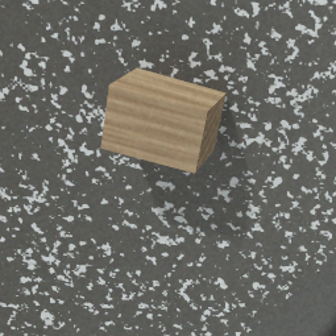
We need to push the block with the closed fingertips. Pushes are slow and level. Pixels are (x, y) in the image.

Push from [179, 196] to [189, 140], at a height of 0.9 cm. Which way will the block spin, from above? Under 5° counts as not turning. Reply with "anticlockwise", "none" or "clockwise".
anticlockwise
